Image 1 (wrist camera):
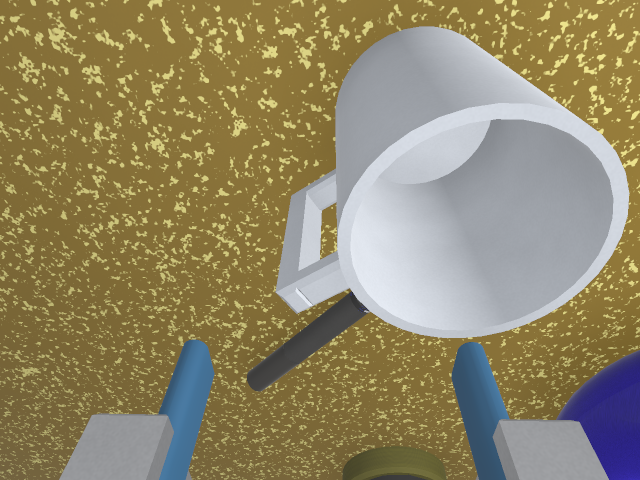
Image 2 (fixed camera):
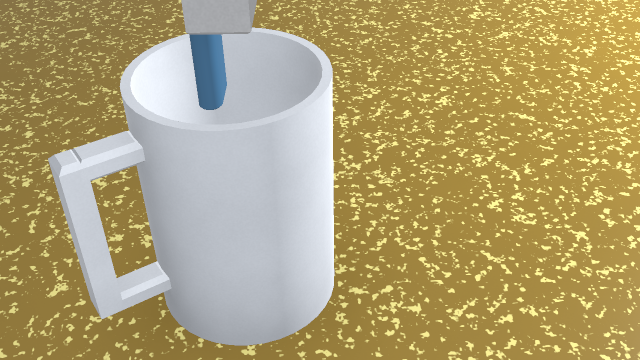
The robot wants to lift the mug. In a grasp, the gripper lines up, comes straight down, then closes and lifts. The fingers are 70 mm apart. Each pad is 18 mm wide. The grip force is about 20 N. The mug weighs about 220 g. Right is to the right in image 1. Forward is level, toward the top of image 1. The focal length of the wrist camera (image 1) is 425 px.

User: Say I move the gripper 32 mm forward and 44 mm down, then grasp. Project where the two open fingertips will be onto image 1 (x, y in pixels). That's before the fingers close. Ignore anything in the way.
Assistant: (229, 190) and (441, 190)

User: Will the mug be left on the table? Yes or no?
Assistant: No

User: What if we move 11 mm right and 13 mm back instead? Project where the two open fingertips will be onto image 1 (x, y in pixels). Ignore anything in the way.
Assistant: (253, 388) and (482, 390)

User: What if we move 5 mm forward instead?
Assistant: (209, 348) and (456, 350)

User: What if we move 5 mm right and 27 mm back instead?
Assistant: (238, 413) and (454, 416)

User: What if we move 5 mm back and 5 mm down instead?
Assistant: (217, 357) and (447, 359)

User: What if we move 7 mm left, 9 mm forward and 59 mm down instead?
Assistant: (225, 223) and (404, 223)

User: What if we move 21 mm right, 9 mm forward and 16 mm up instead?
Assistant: (273, 391) and (561, 395)

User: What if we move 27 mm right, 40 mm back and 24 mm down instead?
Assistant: (310, 379) and (491, 381)
